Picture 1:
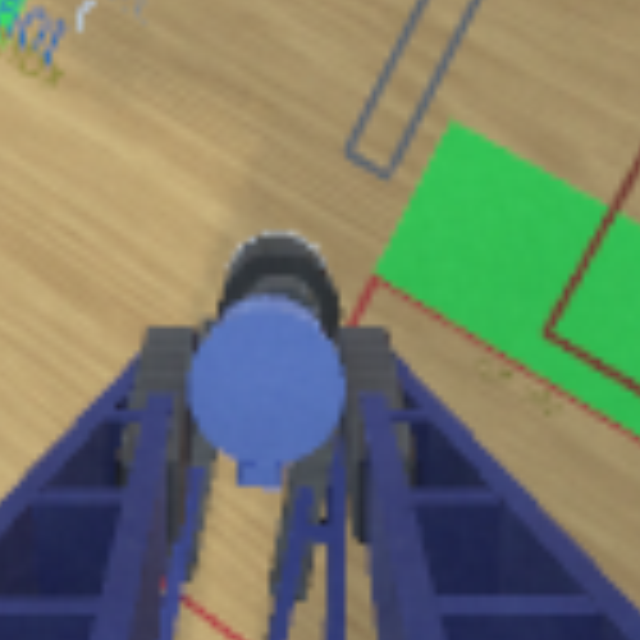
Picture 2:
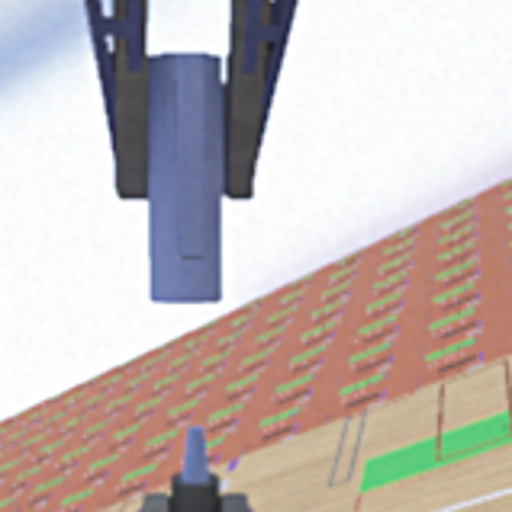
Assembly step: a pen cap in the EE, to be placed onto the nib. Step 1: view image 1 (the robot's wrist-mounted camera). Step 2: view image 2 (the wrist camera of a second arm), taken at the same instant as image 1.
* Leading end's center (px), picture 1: (267, 357)
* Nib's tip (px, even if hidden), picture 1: (281, 333)
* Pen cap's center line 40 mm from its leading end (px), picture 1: (266, 386)
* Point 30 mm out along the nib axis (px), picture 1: (283, 361)
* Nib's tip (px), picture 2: (195, 428)
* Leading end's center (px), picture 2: (186, 301)
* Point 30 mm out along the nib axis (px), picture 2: (196, 279)
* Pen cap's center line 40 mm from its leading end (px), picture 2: (183, 72)
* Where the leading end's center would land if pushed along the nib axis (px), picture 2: (186, 428)
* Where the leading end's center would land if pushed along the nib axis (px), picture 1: (267, 333)
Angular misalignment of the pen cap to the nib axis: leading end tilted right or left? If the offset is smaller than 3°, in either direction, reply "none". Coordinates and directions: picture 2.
none
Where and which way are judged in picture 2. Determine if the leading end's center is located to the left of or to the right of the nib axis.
Left
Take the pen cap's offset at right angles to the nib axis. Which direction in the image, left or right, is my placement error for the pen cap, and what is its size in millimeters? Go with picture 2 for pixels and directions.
Left, 1.9 mm
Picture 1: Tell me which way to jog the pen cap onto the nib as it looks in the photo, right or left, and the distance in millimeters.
Right, 1.9 millimeters
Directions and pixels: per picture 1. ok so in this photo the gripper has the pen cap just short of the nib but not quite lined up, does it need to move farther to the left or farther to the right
farther to the right
